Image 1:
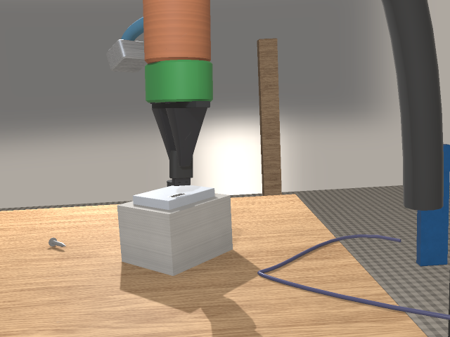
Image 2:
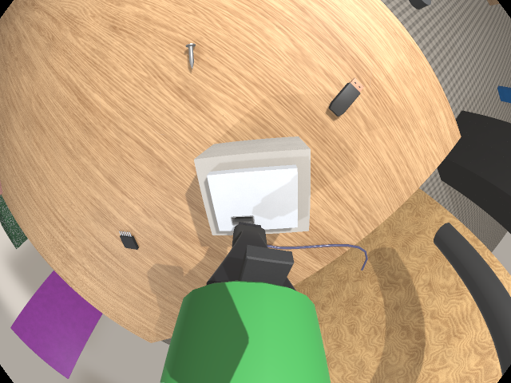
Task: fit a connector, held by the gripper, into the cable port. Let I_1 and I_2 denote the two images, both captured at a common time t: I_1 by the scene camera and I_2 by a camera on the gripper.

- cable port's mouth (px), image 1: [177, 195]
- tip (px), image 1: [181, 185]
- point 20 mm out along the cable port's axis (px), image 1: [176, 175]
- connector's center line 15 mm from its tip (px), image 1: [181, 170]
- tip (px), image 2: [249, 227]
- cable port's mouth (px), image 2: [242, 220]
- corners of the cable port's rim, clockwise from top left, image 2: [231, 217], [253, 216], [254, 223], [232, 224]
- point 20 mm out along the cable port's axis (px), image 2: [239, 235]
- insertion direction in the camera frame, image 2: [0.06, -0.43, 0.90]
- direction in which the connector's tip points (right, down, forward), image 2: [-0.03, -0.41, 0.91]
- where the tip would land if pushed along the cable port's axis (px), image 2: [250, 220]
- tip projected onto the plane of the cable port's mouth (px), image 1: [181, 194]
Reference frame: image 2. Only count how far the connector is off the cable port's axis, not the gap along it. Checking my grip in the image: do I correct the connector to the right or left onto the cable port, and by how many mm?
Left, 6.1 mm
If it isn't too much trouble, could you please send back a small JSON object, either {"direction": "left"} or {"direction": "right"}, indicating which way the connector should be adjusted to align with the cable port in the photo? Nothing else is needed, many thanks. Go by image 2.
{"direction": "left"}
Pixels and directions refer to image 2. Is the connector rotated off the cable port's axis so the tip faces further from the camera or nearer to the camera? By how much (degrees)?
further, 2 degrees
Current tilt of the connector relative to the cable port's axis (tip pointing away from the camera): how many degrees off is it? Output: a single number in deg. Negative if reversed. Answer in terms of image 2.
2
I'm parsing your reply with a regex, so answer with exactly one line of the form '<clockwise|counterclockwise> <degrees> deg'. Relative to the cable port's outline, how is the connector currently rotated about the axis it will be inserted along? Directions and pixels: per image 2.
clockwise 18 deg
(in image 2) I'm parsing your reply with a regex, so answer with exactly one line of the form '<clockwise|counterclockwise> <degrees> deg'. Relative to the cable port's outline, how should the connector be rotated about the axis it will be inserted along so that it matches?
counterclockwise 18 deg
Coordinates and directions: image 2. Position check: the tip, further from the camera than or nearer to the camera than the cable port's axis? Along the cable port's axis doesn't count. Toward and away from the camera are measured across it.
nearer
